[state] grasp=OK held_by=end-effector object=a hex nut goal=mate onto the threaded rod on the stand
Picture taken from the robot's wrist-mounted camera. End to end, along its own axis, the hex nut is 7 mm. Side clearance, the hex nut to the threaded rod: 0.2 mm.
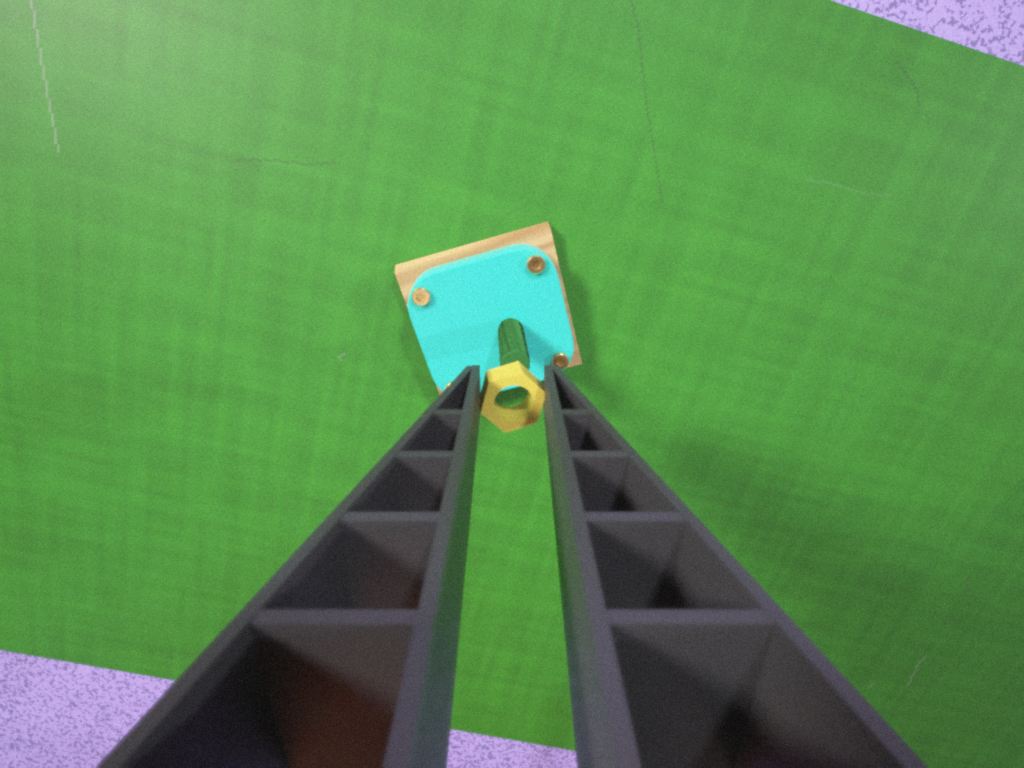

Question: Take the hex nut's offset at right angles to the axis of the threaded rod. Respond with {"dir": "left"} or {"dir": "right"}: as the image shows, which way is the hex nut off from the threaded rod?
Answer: {"dir": "left"}
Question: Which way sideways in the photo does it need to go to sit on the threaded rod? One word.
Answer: right
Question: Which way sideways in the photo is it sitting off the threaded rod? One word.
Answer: left
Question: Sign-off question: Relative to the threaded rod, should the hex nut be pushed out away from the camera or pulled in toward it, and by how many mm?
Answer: Out away from the camera, 1.2 mm
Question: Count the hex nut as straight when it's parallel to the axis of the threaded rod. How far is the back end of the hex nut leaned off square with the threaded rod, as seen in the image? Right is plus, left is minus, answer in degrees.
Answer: 5°
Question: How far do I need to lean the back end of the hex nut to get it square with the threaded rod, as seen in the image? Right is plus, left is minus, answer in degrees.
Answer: -5°
